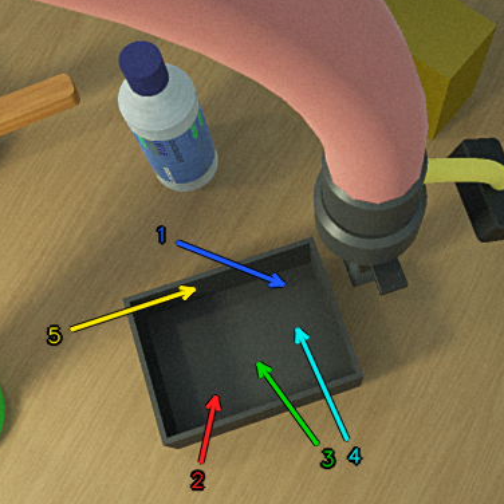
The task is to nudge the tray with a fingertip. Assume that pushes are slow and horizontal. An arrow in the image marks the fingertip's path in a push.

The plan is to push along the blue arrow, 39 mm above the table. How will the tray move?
It slides, and turns clockwise by about 25° (seen from above).
